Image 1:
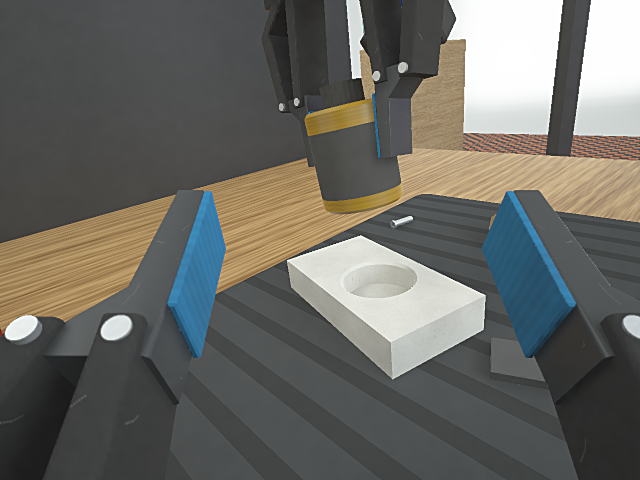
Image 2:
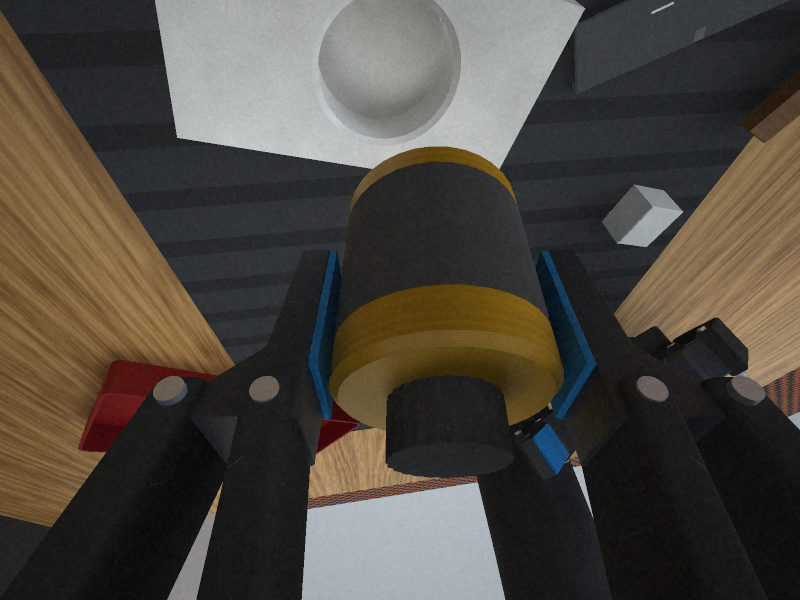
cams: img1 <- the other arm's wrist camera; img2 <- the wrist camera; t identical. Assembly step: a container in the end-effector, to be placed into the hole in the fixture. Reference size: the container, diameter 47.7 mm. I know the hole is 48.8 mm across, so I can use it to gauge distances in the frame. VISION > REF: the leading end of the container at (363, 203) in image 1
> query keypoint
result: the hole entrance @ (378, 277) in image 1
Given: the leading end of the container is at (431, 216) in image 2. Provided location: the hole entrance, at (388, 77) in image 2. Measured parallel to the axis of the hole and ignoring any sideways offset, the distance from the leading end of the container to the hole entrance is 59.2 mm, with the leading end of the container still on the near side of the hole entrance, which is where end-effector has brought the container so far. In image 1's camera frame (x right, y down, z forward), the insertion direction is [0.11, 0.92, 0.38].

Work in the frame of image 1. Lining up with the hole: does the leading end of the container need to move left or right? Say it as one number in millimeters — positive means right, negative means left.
5.8
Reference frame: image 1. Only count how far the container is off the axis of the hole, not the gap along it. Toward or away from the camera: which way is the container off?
Toward the camera
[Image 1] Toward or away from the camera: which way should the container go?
Away from the camera
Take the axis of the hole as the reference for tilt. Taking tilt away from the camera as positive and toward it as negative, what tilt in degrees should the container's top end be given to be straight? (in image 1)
-5.7°
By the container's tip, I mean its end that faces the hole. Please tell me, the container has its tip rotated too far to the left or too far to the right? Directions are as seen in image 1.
Too far to the right.
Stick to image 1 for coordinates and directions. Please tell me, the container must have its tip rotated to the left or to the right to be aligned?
To the left.
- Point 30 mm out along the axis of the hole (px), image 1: (375, 238)
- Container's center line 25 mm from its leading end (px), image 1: (355, 162)
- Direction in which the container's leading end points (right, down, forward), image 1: [0.22, 0.94, 0.27]
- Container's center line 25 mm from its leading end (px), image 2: (435, 281)
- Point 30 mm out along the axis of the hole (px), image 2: (401, 120)
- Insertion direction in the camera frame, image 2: [-0.15, -0.79, 0.60]
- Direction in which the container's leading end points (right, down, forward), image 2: [0.00, -0.79, 0.61]
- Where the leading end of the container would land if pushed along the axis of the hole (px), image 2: (400, 116)
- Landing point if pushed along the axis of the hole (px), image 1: (370, 288)
